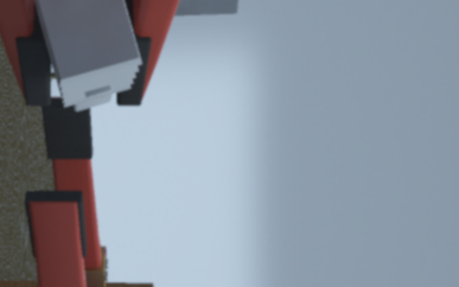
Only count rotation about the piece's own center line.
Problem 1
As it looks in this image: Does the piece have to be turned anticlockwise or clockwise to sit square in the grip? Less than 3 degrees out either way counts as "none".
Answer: Clockwise
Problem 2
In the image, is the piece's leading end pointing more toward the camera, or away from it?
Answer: Away
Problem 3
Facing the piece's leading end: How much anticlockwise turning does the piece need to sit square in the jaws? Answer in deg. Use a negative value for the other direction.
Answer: 16
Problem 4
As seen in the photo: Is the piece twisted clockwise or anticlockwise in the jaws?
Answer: Anticlockwise
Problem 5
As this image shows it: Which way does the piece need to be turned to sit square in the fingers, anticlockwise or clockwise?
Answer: Clockwise
